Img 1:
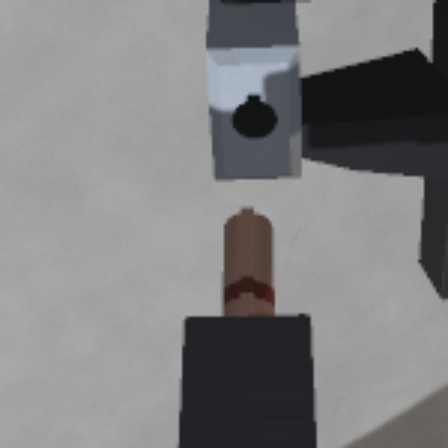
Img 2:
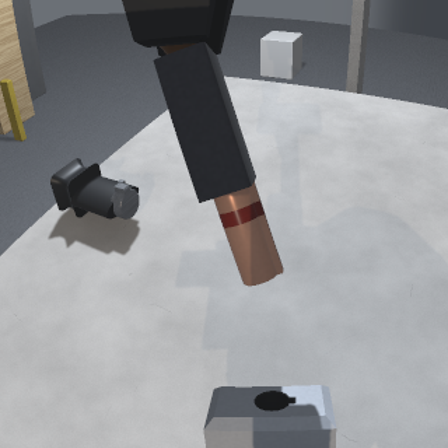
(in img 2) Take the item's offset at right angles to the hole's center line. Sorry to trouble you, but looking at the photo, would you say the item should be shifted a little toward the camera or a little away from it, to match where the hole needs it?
toward
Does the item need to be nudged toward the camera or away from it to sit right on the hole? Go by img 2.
Toward it
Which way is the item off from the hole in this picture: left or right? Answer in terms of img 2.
left
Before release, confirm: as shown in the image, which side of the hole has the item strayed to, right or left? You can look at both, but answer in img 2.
Left
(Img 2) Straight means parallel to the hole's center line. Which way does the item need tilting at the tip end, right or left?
Left
